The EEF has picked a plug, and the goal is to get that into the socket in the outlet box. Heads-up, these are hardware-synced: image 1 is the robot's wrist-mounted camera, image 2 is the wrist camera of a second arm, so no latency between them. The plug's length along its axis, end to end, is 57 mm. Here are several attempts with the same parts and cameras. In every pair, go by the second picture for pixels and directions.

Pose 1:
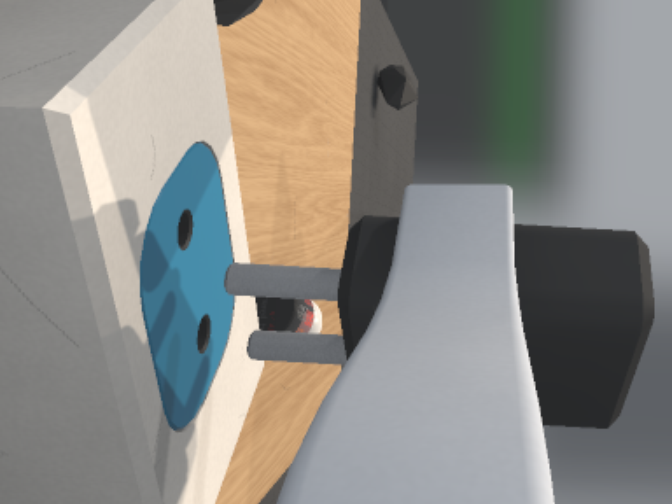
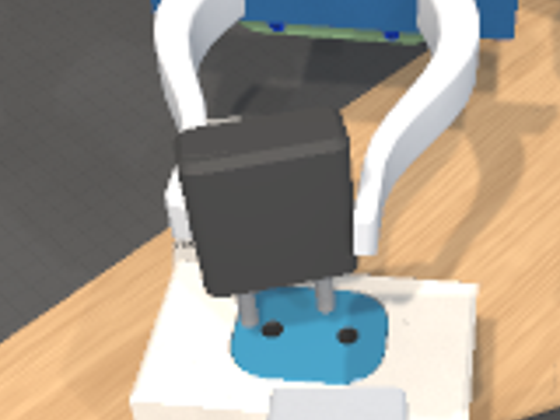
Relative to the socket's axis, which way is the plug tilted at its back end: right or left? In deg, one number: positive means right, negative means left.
-2
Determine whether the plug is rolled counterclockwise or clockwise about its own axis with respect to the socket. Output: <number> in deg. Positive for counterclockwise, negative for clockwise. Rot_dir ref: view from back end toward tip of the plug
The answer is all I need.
19
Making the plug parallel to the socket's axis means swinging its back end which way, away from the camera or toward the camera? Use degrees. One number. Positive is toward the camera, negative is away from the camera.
0
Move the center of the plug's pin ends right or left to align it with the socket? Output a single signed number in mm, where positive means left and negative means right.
-5.0

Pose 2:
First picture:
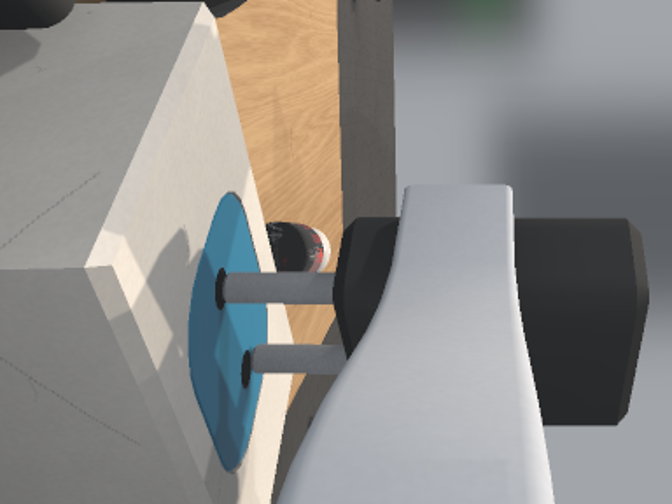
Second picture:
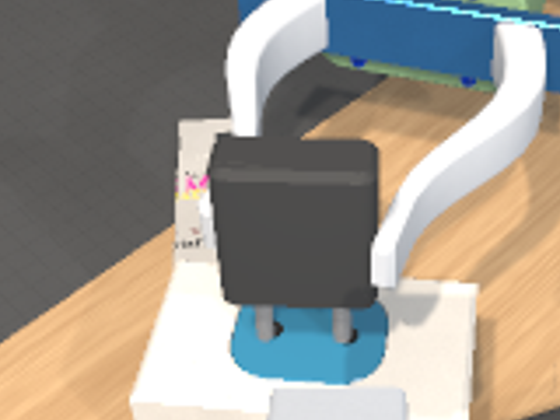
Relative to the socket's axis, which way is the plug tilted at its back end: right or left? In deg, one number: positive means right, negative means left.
1
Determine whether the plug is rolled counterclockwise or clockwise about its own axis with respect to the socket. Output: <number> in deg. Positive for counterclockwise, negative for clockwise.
4
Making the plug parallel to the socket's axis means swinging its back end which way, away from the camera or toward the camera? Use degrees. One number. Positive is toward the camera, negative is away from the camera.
2
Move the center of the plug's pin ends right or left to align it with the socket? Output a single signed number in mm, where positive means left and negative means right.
-1.6

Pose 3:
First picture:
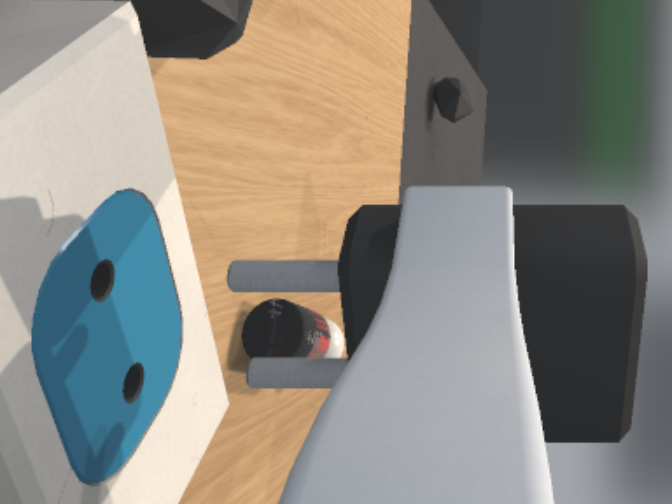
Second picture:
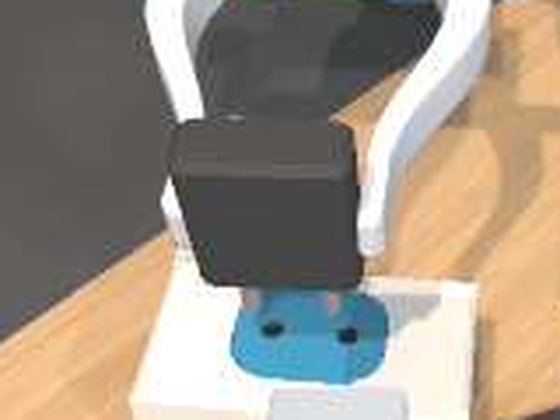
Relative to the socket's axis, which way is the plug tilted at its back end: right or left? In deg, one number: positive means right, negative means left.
-3
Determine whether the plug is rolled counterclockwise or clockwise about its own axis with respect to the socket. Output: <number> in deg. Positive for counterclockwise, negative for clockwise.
1
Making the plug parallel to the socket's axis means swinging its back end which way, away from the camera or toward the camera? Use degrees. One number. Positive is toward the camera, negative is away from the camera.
-7
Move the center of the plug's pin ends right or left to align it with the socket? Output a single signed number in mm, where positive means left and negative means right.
-3.6

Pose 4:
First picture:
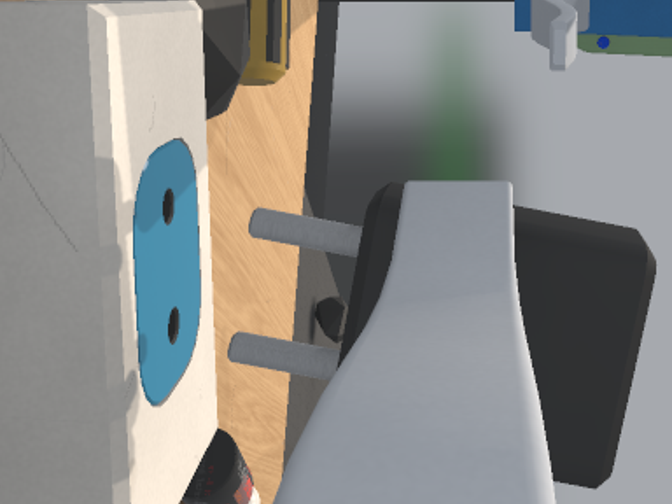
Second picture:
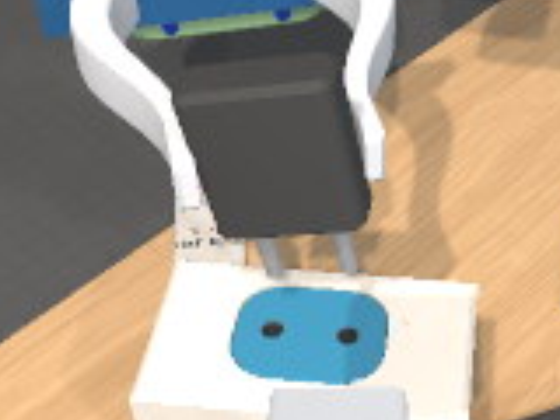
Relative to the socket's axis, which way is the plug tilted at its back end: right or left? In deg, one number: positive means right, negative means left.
-10
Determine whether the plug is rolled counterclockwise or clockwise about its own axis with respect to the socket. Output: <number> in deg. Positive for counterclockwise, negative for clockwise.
0
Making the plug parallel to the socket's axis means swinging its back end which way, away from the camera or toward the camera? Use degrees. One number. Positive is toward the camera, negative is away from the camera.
7
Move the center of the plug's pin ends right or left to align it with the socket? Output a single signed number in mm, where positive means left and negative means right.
1.9
